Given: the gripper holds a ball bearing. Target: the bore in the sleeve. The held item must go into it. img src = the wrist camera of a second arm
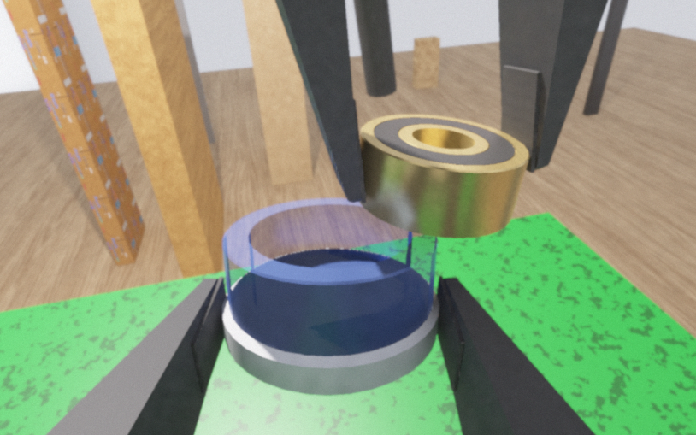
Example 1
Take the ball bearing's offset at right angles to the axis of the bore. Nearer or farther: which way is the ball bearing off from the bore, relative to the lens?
Farther

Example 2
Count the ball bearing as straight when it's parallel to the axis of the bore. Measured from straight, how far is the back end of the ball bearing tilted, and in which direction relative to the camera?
8°, toward the camera
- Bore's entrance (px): (331, 230)
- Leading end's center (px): (431, 196)
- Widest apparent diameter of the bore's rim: 164 px
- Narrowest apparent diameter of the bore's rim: 64 px
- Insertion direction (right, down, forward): [-0.01, 0.94, 0.33]
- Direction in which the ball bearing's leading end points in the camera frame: [-0.08, 0.88, 0.47]
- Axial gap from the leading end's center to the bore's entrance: 6.2 mm
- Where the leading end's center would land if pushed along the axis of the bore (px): (430, 222)
